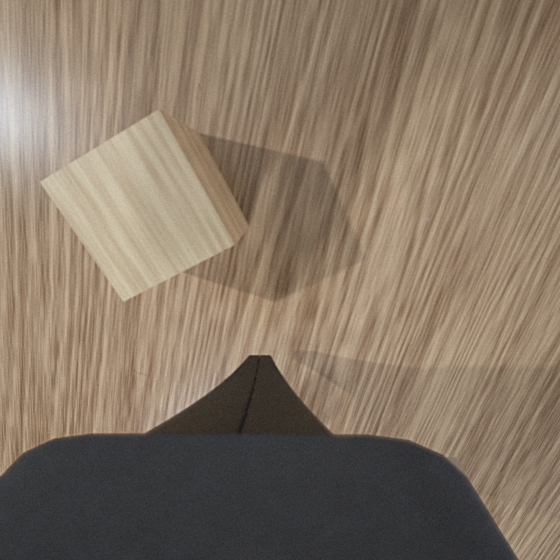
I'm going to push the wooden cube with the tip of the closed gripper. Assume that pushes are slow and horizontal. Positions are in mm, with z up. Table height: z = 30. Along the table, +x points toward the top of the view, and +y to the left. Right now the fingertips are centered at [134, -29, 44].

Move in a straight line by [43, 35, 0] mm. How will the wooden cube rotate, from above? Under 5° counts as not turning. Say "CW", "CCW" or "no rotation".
CW

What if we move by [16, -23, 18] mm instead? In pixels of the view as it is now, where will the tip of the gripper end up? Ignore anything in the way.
[325, 345]

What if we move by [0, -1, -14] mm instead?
[263, 341]

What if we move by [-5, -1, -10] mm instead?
[265, 355]

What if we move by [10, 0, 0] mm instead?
[259, 335]

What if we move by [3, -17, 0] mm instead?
[302, 352]

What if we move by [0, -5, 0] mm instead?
[272, 358]
